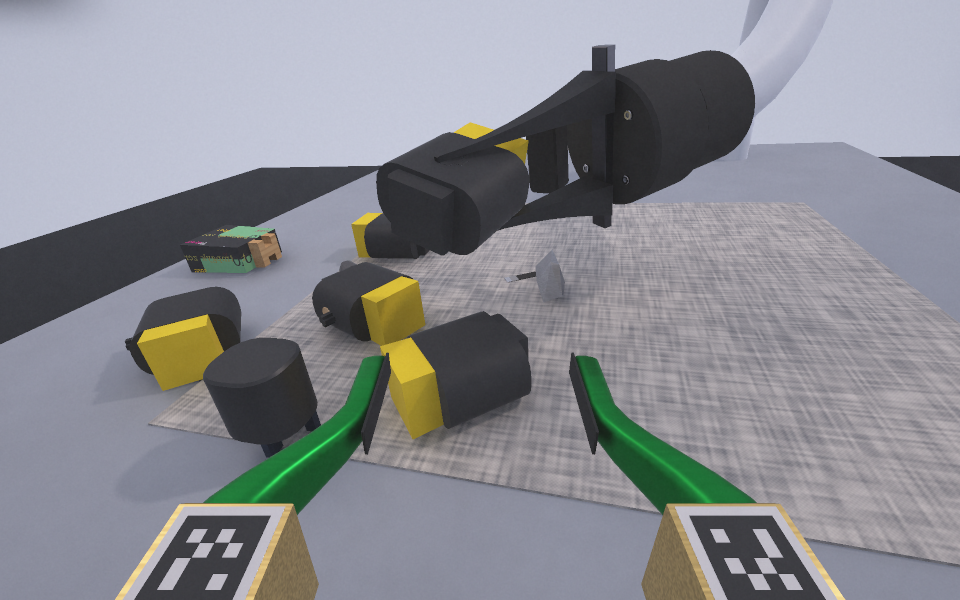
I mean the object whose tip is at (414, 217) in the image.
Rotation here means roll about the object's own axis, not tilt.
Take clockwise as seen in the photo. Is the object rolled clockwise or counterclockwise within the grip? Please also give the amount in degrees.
Clockwise, 15°
